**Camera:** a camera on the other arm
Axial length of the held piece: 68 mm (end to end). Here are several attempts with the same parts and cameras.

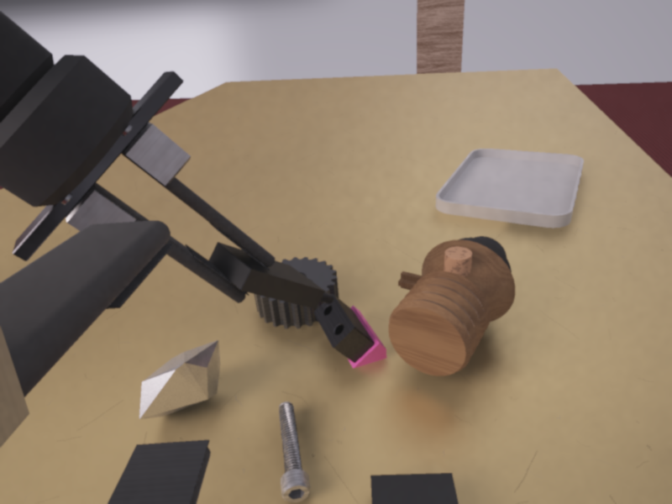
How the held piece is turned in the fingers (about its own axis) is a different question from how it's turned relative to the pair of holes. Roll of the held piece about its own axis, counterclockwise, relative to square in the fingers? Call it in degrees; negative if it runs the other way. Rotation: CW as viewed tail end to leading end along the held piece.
2
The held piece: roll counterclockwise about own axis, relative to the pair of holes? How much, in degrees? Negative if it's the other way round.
12
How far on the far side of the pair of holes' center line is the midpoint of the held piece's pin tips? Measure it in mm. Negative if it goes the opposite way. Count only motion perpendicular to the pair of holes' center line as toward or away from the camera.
10.6
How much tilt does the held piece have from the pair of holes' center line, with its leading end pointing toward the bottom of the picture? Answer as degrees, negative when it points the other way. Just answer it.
-16
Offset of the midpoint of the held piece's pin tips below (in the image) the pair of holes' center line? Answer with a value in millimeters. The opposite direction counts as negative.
-8.2
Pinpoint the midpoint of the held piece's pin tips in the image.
[320, 291]

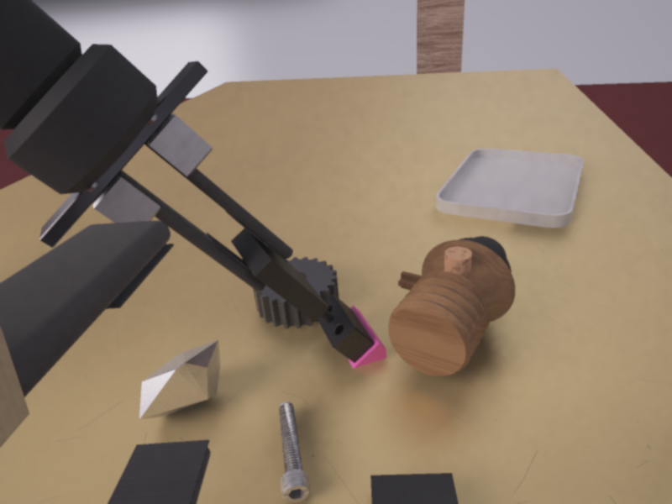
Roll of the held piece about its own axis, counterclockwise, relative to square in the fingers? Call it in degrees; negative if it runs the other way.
-7
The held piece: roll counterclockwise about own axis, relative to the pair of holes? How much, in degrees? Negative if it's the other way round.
3
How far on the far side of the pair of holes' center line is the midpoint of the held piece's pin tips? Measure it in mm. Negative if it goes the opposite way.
7.0
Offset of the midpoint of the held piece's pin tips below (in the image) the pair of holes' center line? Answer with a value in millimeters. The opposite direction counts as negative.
-1.0
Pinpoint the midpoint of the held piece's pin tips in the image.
[322, 308]

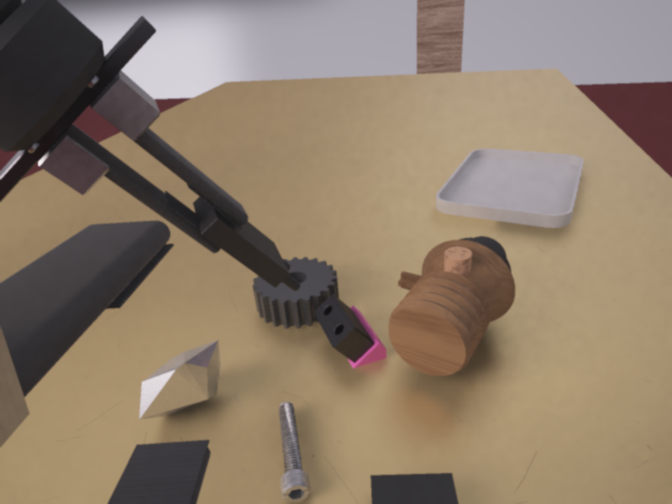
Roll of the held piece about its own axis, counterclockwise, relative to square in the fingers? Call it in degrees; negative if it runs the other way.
-3
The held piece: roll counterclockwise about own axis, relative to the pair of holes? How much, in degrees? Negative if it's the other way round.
-2
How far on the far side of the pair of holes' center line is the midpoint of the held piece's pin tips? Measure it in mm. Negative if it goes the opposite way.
18.4
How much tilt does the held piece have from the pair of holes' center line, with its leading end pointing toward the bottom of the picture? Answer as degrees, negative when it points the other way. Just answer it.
-1
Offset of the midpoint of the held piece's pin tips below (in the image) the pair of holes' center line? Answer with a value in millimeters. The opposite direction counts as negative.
-4.5
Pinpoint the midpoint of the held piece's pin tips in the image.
[292, 277]

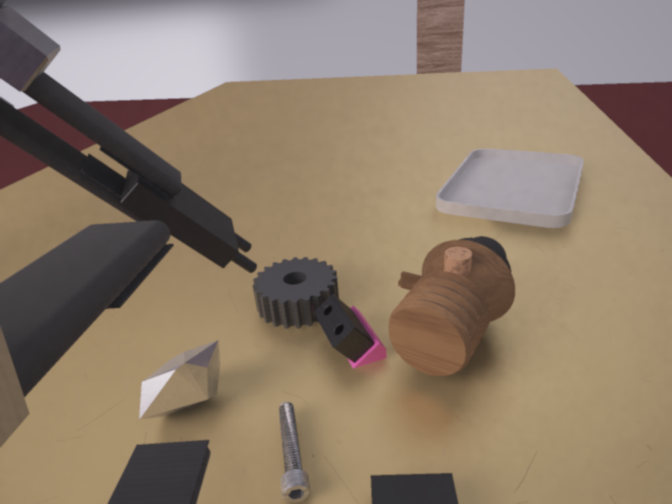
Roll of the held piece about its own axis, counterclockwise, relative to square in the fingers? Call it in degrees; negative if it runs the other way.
0
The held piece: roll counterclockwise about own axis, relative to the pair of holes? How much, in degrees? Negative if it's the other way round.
-5
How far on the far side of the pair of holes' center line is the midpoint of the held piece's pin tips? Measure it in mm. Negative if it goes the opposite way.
-2.1
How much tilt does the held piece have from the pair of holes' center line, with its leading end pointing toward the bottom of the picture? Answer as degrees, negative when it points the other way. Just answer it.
-3
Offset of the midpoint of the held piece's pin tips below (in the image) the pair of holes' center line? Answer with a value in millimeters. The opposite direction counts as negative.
1.0
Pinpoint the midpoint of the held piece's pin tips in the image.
[251, 258]

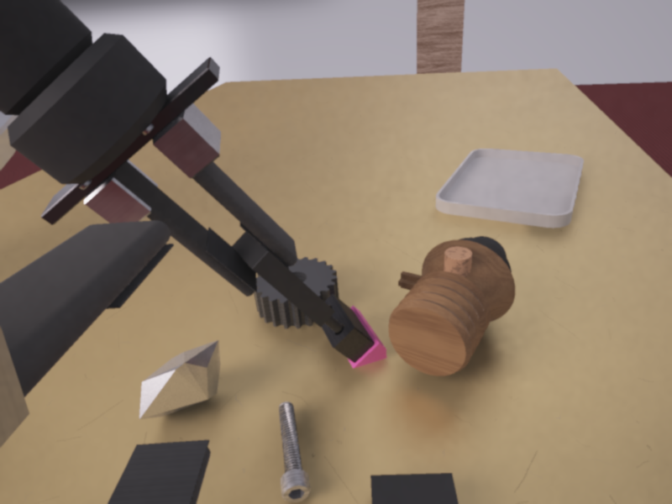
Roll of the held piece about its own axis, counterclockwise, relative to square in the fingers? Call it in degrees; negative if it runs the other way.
23
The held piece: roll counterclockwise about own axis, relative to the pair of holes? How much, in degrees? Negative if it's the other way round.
10
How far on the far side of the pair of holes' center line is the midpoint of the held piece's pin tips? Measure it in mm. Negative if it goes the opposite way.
-6.2
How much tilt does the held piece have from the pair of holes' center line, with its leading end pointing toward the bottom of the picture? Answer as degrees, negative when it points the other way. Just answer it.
3
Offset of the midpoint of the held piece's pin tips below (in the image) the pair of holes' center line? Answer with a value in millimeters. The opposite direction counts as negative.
1.5
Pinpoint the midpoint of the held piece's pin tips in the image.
[330, 320]

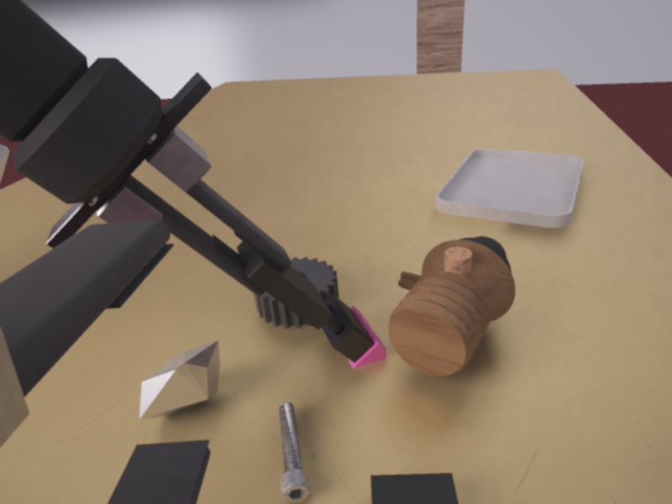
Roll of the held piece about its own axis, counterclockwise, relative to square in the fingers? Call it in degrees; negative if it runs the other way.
0
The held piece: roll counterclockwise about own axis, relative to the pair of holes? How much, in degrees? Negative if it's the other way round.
0
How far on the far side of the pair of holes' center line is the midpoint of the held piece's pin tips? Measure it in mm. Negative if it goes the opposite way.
0.0
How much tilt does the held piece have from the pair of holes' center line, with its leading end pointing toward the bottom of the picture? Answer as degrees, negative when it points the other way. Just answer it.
0
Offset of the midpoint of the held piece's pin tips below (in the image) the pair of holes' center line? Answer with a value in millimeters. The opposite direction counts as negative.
0.0
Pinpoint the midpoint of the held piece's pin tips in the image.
[332, 319]

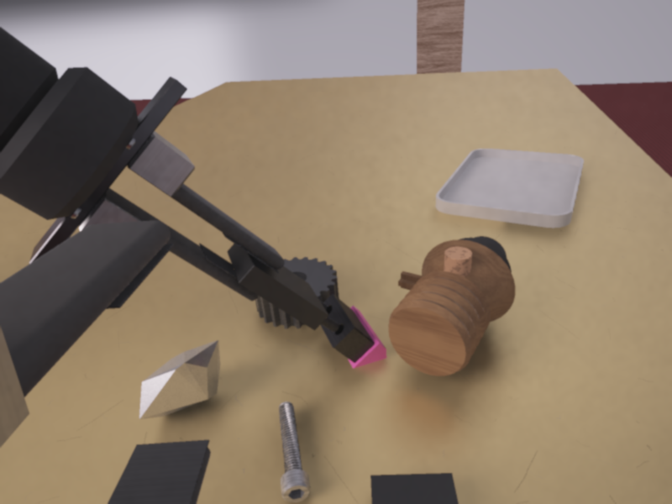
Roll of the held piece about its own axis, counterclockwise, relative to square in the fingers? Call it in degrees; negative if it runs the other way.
-5
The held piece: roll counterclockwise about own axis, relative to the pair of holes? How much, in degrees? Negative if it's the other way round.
1
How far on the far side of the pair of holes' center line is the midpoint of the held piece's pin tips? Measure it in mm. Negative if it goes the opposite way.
-2.0
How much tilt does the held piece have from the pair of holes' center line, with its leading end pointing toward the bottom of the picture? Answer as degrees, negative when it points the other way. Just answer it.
-3
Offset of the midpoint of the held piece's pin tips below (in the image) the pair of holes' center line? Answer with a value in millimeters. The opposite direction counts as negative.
0.5
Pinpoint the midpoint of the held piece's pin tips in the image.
[329, 318]

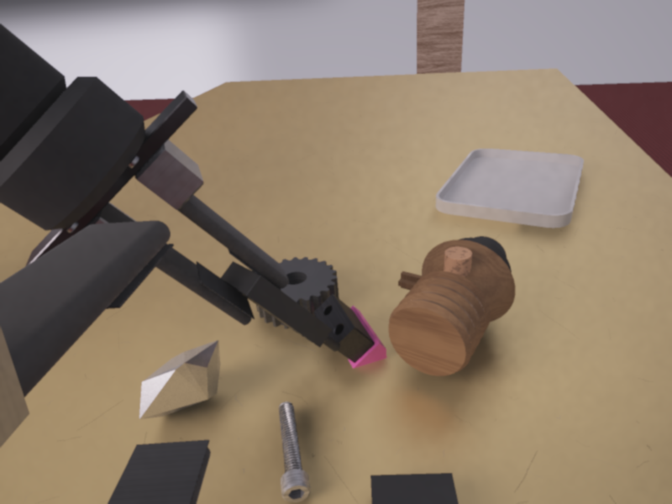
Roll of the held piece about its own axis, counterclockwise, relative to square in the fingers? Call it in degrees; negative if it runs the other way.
20
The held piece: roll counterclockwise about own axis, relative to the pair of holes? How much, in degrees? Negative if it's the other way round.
20
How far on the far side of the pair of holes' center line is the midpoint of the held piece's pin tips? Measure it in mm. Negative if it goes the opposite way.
-9.0
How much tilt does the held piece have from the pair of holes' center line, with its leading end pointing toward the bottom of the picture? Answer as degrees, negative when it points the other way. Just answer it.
0
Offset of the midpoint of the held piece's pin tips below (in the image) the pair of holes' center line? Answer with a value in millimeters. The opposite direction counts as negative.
12.0
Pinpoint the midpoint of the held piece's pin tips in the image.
[327, 341]
